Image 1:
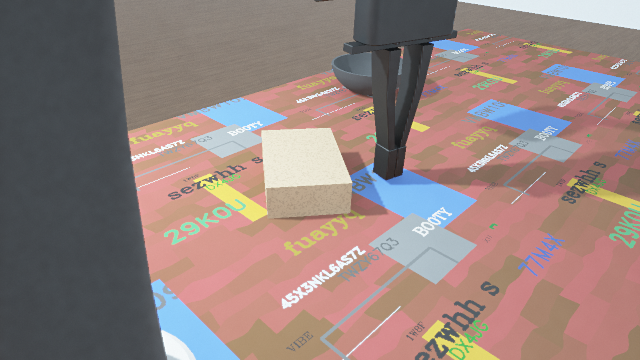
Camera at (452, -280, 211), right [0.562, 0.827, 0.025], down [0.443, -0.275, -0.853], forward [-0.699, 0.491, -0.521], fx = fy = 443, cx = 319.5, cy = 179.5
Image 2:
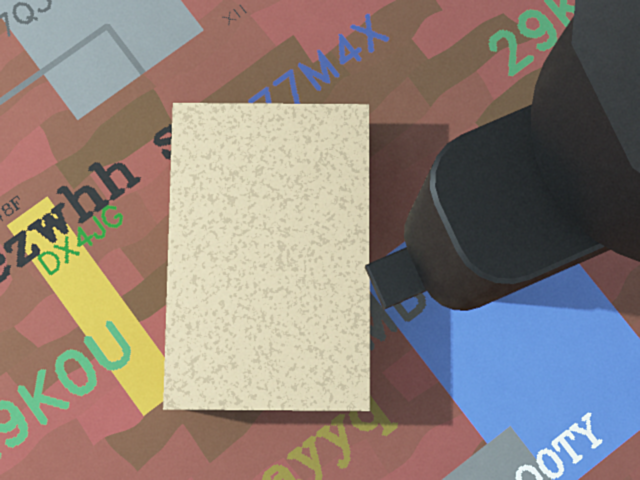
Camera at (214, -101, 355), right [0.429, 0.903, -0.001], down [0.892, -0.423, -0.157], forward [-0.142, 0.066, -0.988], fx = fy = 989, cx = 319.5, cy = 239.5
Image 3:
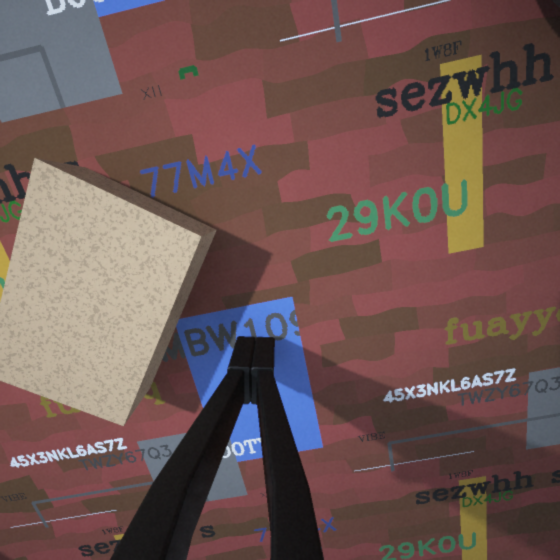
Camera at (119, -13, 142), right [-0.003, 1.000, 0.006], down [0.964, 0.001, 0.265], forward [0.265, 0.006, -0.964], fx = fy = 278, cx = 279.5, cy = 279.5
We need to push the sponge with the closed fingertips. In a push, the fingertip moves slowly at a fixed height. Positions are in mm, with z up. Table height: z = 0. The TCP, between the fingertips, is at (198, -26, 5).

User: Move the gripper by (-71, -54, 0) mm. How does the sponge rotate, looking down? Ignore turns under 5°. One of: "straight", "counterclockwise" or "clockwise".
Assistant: counterclockwise

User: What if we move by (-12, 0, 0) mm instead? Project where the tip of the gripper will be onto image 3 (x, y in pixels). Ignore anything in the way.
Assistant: (255, 332)

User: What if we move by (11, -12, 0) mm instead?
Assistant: (235, 370)

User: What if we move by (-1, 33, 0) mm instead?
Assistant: (315, 350)
